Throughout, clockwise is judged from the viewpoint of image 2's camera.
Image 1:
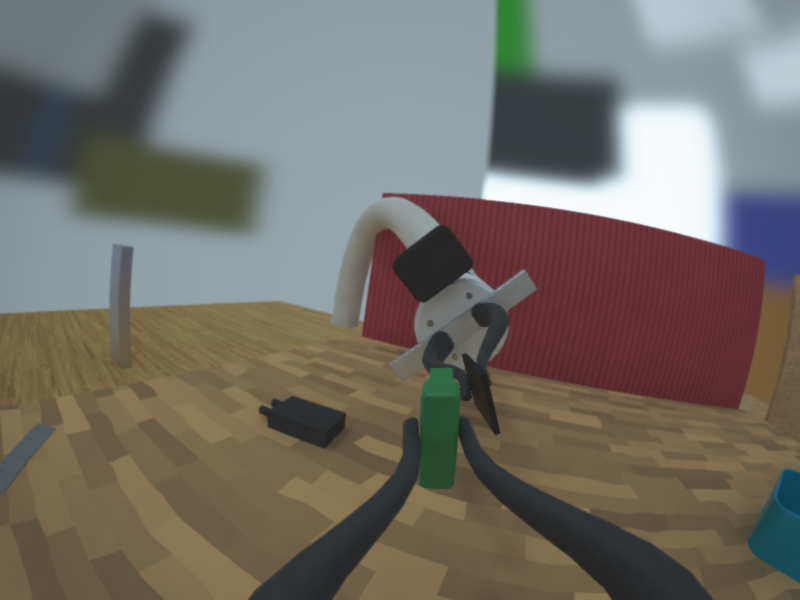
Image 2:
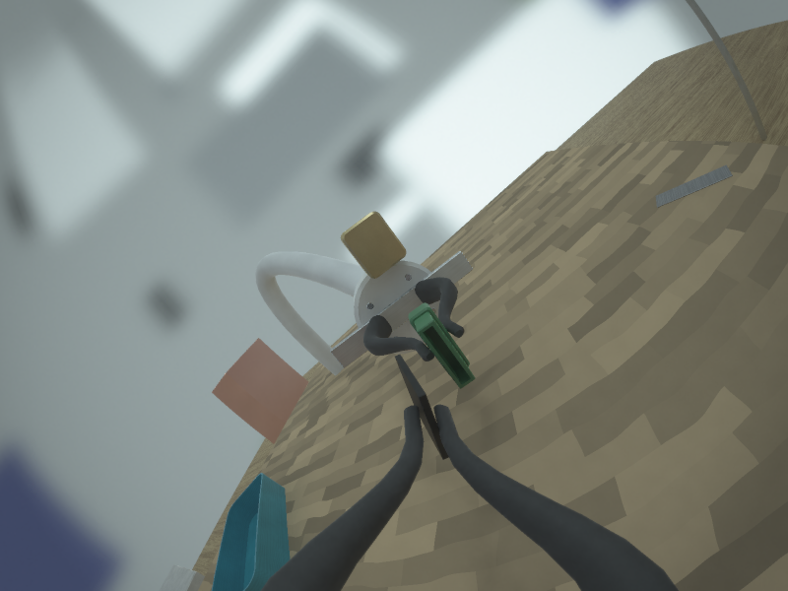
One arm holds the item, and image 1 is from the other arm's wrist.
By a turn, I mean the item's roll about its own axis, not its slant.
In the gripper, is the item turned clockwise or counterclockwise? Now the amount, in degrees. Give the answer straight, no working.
20° counterclockwise
